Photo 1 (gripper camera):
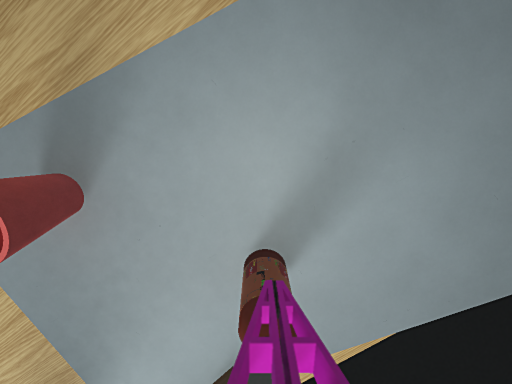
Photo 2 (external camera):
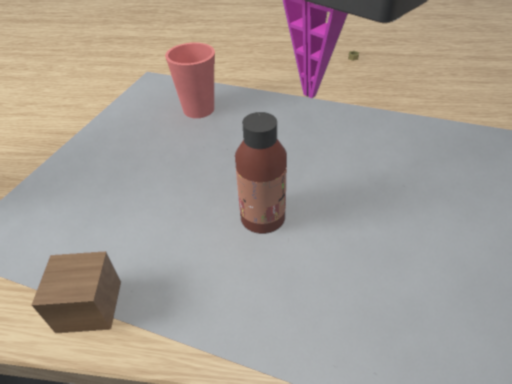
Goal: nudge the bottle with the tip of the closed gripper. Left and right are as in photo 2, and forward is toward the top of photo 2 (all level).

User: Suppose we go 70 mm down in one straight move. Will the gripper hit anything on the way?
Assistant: No.
